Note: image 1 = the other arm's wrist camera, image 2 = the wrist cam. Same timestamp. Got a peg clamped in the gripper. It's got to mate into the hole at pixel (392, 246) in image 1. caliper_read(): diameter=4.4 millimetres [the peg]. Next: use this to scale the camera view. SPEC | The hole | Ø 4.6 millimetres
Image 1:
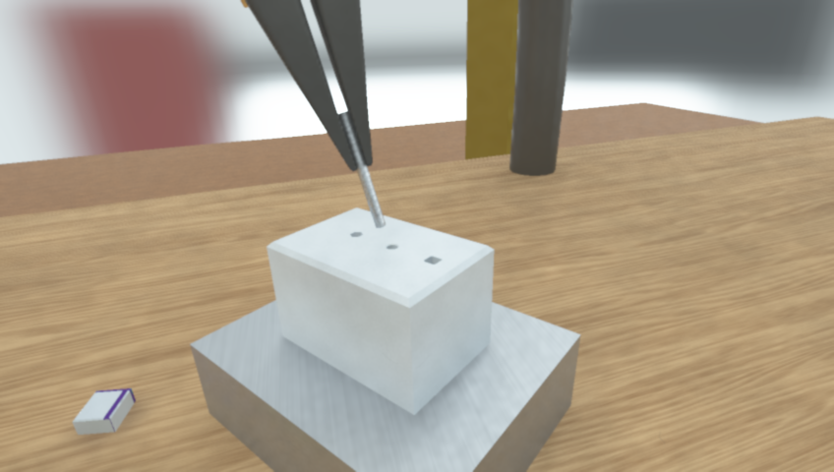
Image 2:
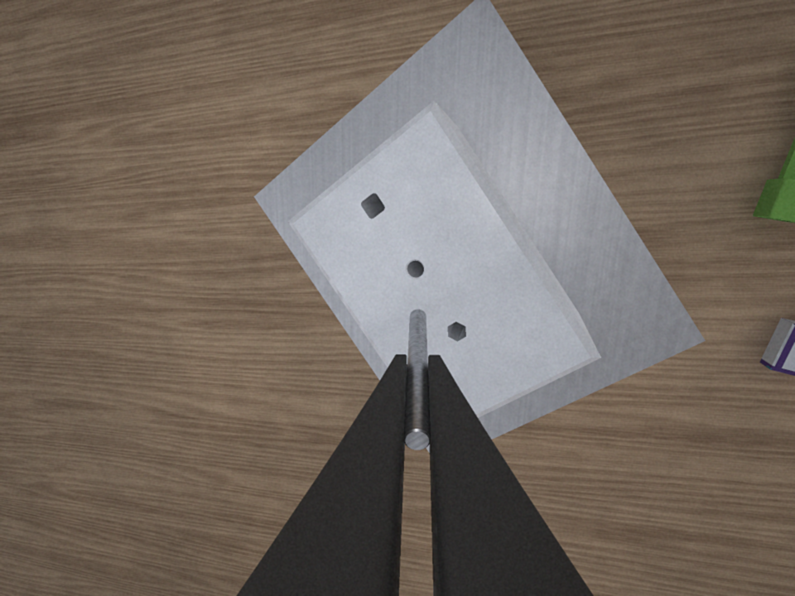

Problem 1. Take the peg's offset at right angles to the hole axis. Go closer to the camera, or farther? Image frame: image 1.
Closer.
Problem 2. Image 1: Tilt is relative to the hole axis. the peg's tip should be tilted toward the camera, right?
no
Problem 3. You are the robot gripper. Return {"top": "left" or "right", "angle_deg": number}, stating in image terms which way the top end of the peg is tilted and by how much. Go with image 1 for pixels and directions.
{"top": "left", "angle_deg": 14}
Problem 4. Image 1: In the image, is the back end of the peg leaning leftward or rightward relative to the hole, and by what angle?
Leftward, 14°
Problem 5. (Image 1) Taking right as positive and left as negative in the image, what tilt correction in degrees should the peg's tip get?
-14°
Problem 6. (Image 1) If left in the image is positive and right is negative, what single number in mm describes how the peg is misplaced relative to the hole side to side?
+4 mm
